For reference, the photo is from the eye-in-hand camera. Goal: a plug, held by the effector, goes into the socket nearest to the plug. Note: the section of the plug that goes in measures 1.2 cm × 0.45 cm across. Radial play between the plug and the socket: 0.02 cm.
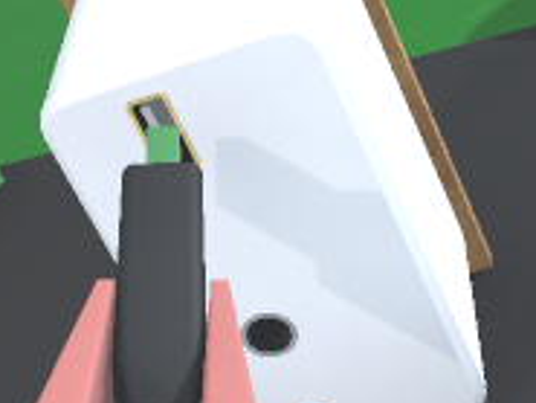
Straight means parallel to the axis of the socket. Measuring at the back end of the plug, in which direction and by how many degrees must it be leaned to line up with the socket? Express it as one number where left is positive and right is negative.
+5°

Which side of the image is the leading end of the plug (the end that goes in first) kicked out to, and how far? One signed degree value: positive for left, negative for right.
5°

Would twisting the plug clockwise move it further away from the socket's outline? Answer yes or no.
Yes

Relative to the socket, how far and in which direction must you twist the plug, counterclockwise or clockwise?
Twist it 22° counterclockwise.
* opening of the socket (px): (163, 135)
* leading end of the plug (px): (164, 161)
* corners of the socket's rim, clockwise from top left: (129, 106), (161, 95), (196, 163), (165, 173)
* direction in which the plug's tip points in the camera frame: [-0.06, -0.47, 0.88]

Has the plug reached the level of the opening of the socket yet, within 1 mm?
no
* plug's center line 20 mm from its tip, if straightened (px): (149, 253)
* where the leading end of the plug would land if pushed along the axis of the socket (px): (168, 135)
